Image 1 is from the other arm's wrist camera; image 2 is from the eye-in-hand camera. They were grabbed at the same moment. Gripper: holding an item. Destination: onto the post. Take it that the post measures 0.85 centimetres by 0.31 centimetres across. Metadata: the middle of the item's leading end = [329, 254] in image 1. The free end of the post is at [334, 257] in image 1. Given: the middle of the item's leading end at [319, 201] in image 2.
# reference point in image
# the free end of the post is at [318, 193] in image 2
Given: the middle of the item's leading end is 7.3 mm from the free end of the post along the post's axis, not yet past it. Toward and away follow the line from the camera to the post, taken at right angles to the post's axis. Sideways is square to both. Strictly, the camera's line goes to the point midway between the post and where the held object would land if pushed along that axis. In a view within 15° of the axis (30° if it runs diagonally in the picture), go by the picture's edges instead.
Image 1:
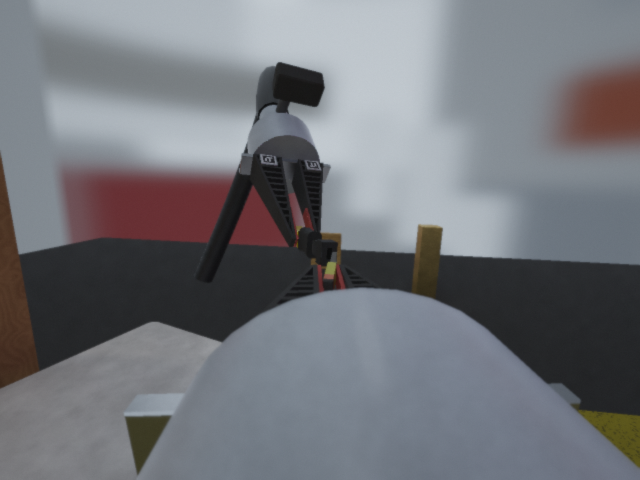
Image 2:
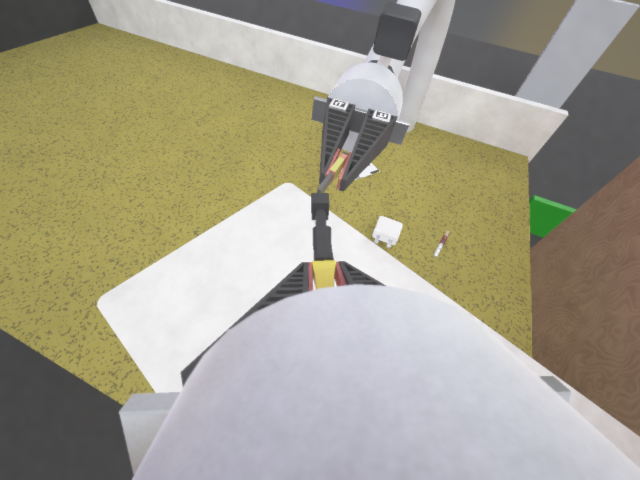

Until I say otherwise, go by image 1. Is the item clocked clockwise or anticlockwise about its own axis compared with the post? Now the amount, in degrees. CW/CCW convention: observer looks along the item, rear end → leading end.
anticlockwise, 6°
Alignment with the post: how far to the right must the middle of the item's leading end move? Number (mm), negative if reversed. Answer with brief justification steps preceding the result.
Leading end at [329, 254], post at [334, 257]
Gap along the axis ≈ 7.3 mm
Pushed straight on, it lands at [328, 257]
Its miss has a component of 6.2 px to the left
Scale that way ≈ 1.46 px/mm
Offset = 6.2 / 1.46 = 4.2 mm
=> 4.2
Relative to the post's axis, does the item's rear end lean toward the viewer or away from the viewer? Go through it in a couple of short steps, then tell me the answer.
Leading end at [329, 254]
50 mm back along its center line: [307, 240]
If it were straight, that would be at [333, 237]
The difference has a component of 7.4 px away from the viewer
At about 1.1 px/mm, that's 7.4 / 1.1 = 6.7 mm
Its rear end leans asin(6.7 / 50) = 8° that way, so its leading end points toward the viewer
=> away
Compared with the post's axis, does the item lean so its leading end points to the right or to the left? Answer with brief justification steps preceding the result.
Leading end at [329, 254]
50 mm back along its center line: [307, 240]
If it were straight, that would be at [333, 237]
The difference has a component of 24.9 px to the left
At about 1.14 px/mm, that's 24.9 / 1.14 = 21.8 mm
Its rear end leans asin(21.8 / 50) = 26° that way, so its leading end points to the right
=> right
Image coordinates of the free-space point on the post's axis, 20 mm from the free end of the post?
[336, 249]
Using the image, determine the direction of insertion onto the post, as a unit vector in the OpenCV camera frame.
[-0.11, 0.24, -0.96]
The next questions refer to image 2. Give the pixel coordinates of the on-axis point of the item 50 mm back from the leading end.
[323, 259]
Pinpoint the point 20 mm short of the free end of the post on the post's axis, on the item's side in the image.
[306, 209]
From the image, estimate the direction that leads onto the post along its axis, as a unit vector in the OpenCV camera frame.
[0.41, -0.67, 0.62]
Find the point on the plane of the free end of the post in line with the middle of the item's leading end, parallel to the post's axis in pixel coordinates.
[323, 195]
